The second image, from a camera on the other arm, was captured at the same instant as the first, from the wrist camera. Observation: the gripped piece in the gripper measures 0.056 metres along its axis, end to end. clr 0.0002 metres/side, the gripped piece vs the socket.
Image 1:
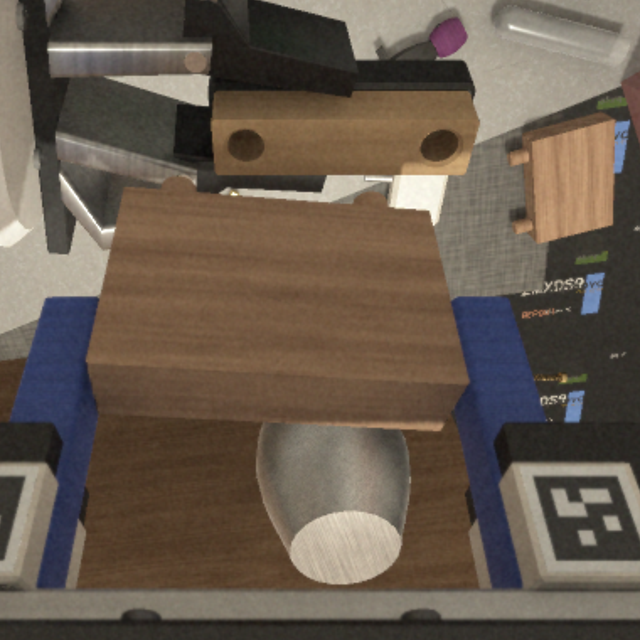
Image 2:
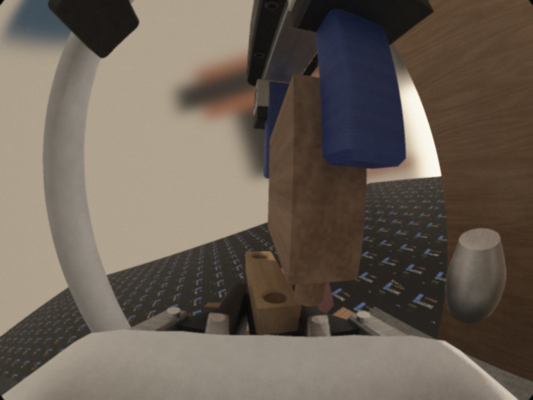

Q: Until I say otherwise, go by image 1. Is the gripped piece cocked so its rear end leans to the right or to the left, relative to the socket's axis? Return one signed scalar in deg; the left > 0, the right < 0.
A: 0.0
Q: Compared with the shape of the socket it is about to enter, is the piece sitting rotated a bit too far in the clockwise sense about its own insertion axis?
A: Yes
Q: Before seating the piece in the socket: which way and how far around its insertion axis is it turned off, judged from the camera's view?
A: clockwise 5.6°
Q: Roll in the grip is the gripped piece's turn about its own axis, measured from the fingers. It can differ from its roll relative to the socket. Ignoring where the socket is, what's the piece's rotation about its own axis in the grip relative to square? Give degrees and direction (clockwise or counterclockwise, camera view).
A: 5.6° clockwise
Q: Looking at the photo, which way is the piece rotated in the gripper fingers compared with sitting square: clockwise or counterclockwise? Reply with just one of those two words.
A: clockwise
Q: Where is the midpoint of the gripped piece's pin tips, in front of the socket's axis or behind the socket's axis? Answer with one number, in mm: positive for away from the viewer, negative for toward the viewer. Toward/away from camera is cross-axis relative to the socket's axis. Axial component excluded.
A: 6.7
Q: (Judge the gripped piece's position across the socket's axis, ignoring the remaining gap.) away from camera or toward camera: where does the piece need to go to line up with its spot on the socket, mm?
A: toward camera, 6.7 mm
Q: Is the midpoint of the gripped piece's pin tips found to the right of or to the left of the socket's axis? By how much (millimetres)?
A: 16.2 mm left
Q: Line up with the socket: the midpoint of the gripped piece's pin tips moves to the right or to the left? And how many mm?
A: 16.2 mm right
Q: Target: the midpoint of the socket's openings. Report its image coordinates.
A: (342, 148)
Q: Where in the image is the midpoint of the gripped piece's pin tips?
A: (275, 196)
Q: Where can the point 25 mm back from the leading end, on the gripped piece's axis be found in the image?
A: (276, 273)
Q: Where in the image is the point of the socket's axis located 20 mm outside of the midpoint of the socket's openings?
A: (349, 205)
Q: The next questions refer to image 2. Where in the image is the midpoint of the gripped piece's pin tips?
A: (294, 270)
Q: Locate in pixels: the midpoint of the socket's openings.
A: (265, 271)
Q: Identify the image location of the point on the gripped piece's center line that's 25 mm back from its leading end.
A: (297, 205)
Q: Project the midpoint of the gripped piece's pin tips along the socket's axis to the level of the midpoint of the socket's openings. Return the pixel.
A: (293, 285)
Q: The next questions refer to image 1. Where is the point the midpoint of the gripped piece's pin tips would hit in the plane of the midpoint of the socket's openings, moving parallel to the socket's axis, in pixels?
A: (275, 178)
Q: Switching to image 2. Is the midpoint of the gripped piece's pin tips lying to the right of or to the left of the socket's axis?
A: right
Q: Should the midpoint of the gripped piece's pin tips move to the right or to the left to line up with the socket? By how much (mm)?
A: 11.7 mm left
